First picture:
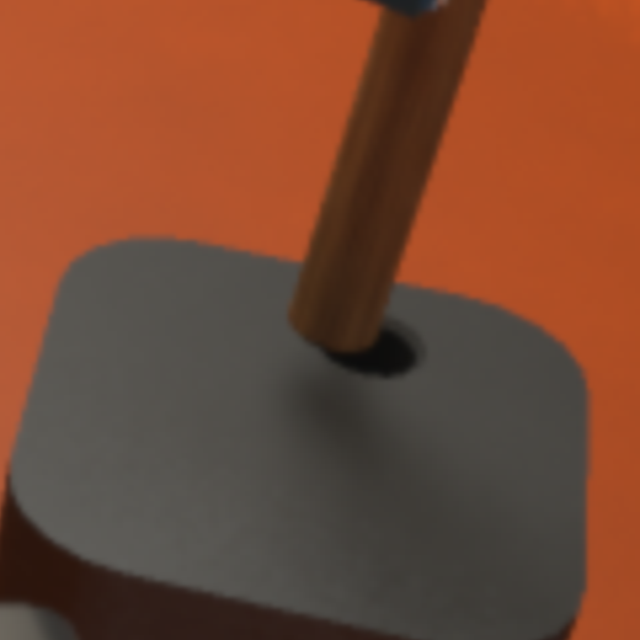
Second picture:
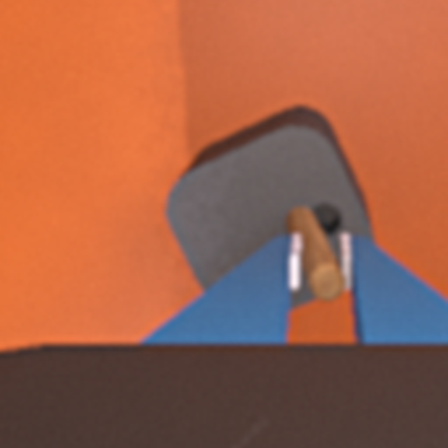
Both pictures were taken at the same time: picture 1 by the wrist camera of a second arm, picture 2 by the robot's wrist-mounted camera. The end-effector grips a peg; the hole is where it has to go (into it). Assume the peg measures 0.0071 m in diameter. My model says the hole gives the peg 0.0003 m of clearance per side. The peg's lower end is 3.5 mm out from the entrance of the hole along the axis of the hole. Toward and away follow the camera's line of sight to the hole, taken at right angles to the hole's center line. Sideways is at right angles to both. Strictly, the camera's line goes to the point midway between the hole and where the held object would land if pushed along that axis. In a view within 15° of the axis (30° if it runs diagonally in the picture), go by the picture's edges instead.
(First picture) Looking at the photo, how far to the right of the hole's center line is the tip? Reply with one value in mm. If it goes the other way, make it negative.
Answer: -3

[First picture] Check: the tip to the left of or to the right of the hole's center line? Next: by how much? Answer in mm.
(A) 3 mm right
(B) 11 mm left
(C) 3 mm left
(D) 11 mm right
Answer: C

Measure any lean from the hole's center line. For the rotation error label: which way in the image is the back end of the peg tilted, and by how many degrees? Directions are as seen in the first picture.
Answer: Right, 2.2°

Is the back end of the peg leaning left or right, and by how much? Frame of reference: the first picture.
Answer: Right, 2.2°

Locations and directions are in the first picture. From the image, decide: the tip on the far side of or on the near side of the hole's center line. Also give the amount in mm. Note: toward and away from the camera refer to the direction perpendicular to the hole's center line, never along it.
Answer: Near side, 5 mm

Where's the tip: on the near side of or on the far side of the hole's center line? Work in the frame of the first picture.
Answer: Near side

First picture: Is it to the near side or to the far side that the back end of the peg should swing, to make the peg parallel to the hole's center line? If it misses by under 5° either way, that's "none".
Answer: Near side

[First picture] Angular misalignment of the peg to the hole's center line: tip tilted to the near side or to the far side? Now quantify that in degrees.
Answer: Near side, 7.3°

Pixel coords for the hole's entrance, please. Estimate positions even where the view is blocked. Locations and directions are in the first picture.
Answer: [369, 343]

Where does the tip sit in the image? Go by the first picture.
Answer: [328, 334]

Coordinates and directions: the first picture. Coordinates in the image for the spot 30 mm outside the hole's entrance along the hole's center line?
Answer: [459, 23]

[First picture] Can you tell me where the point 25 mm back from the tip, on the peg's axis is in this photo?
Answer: [419, 50]

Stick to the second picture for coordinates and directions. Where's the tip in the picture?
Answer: [299, 220]

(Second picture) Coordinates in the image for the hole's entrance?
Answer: [324, 221]

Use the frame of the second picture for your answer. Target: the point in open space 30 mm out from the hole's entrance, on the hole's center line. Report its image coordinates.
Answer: [325, 256]

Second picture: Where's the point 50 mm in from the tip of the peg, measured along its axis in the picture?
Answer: [328, 283]

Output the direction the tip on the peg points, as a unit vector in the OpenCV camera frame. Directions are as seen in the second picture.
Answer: [-0.13, -0.14, 0.98]

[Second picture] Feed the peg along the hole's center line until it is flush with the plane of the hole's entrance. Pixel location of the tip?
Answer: [299, 217]

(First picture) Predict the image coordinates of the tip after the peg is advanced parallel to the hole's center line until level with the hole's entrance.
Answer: [319, 369]

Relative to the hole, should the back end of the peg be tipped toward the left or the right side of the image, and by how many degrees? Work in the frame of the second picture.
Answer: Toward the left side, 7.6 degrees

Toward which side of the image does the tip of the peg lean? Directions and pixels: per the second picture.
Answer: Left
